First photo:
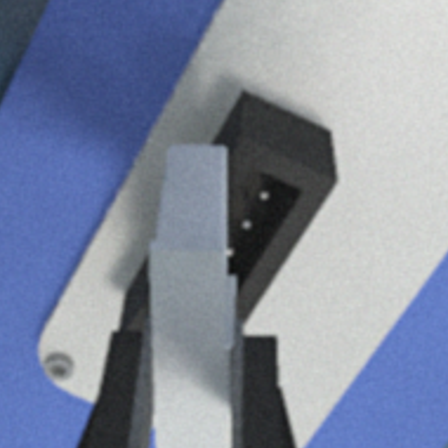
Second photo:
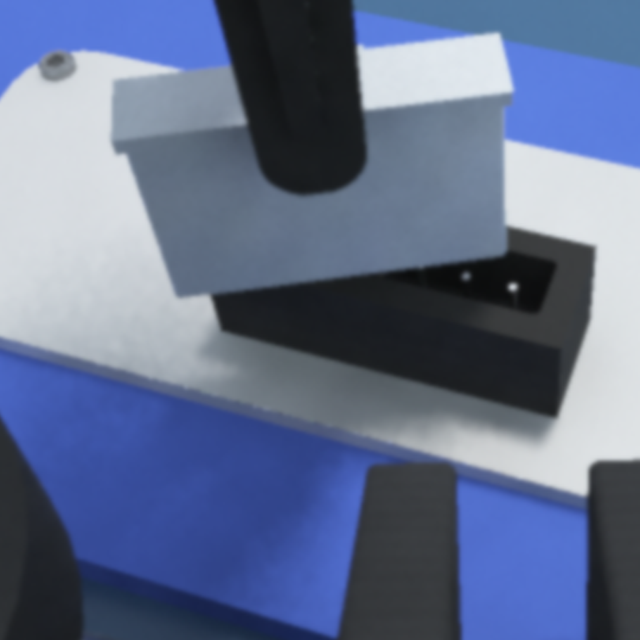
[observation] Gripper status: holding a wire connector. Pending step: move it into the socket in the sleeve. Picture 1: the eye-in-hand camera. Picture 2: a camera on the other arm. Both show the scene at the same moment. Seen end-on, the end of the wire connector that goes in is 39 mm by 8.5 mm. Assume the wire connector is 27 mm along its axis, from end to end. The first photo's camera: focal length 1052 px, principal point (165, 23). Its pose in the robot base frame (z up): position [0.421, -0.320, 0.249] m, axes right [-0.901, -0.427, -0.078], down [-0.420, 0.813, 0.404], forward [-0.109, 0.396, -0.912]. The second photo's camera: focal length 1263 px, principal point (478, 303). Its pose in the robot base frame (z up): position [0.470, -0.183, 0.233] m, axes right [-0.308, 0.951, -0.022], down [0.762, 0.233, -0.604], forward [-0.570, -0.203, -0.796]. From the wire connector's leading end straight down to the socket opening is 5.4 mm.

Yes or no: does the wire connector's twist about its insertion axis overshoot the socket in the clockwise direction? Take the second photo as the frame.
No
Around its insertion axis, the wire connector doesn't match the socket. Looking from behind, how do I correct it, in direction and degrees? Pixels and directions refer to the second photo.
Clockwise by 27°
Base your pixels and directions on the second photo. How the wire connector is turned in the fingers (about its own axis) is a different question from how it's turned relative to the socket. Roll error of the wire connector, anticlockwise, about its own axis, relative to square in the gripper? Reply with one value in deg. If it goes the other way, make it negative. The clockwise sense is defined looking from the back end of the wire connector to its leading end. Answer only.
0
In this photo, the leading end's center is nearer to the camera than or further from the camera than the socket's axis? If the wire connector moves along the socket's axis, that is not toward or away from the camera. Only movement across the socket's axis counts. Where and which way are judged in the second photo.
Nearer
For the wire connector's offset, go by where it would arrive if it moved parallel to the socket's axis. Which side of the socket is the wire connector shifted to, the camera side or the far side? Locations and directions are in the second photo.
The camera side, 3 mm.
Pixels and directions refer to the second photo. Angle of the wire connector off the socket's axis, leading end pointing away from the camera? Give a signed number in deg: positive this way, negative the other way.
0
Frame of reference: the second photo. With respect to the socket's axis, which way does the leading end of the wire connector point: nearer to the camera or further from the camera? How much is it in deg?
0°
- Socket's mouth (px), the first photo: (220, 272)
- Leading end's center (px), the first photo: (198, 256)
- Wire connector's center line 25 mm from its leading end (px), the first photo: (189, 372)
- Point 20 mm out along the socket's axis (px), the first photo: (216, 359)
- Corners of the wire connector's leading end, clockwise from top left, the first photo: (167, 143), (226, 144), (226, 358), (173, 356)
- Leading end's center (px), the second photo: (339, 250)
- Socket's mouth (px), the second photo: (397, 252)
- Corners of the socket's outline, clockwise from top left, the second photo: (266, 193), (558, 261), (539, 316), (238, 242)
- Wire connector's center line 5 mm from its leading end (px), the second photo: (334, 223)
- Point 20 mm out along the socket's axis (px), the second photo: (384, 138)
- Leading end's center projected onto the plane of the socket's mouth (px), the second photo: (344, 278)
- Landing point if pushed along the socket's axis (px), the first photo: (200, 235)
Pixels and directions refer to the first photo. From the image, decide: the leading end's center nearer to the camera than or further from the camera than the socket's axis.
Nearer
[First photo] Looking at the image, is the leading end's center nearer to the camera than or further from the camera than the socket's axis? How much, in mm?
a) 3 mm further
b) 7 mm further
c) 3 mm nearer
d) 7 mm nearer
d
